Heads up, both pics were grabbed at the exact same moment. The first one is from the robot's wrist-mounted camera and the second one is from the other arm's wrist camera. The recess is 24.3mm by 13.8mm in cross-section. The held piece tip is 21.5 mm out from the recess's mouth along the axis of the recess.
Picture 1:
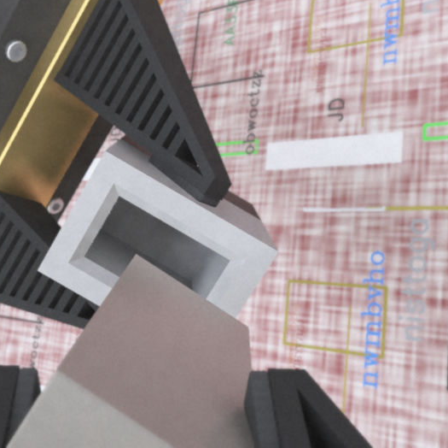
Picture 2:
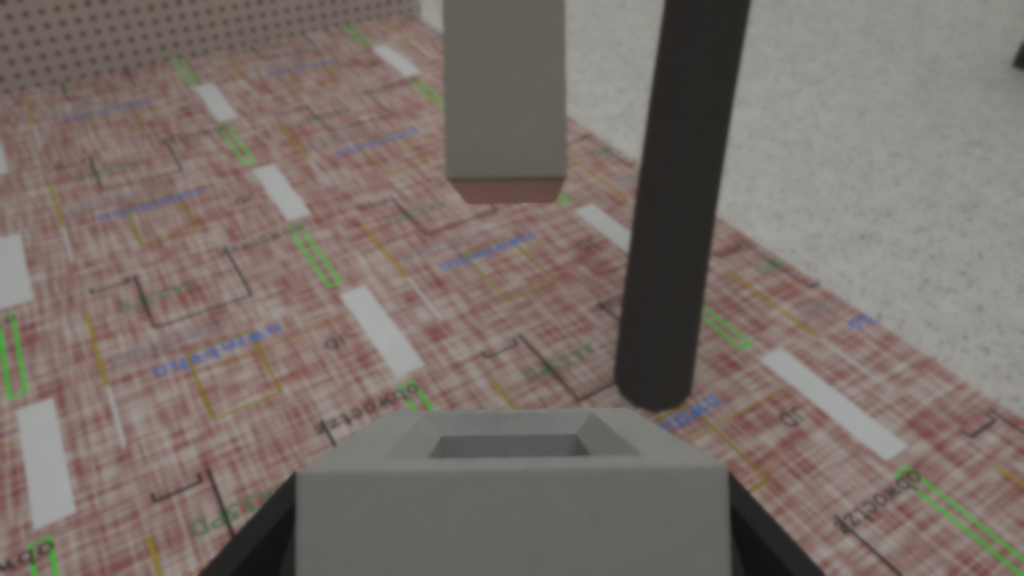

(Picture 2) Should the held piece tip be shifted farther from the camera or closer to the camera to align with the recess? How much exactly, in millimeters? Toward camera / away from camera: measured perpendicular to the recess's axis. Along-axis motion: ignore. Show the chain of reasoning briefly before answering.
Picture 2: tip at (508, 194), recess at (509, 430)
Picture 1: tip at (175, 315), recess at (156, 261)
Let g be the gap along the axis, d the offset away from picture 2's camera, and s the offset to the right in picture 2
s ≈ 0.2 mm
In picture 2 it looks 21.9 mm out along the axis: 0.99 g + 0.13 d = 21.9
In picture 1 it looks 4.3 mm across the axis (right is positive): 0.93 d - 0.36 s = 4.3
Solving: g = 21.5 mm, d = 4.7 mm
Answer: closer, 4.7 mm
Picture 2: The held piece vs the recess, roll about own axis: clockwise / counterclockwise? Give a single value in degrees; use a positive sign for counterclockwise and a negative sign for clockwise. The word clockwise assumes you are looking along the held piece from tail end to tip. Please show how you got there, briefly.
Across its tip, its midline runs from (456, 195) to (561, 193)
Matched to the recess, that would run from (456, 194) to (561, 193)
So it's rolled about 2° clockwise
Answer: -2
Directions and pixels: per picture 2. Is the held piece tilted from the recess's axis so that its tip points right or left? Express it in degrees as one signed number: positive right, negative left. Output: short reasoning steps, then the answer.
Tip at (508, 194)
10 mm back along its center line: (507, 87)
If it were straight, that would be at (507, 90)
The difference has a component of 0.2 px left
At about 10.57 px/mm, that's 0.2 / 10.57 = 0.0 mm
Its tail end leans asin(0.0 / 10) = 0° that way
Answer: 0
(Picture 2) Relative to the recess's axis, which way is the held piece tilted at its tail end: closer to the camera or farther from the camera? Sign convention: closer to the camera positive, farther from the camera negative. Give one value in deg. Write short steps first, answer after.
If it were straight, the held piece would be seen about 101° from end-on
It's seen about 96° from end-on
Its tail end leans 101 - 96 = 5° closer to the camera, so its tip points farther from the camera
Answer: 5
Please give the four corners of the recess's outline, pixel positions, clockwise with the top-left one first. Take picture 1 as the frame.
(117, 197), (231, 263), (193, 323), (82, 259)
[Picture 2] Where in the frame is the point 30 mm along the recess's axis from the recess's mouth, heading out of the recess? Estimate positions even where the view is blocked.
(505, 89)
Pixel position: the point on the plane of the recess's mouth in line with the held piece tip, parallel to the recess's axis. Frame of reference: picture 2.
(511, 424)
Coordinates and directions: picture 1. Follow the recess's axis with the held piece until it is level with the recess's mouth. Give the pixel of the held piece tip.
(177, 275)
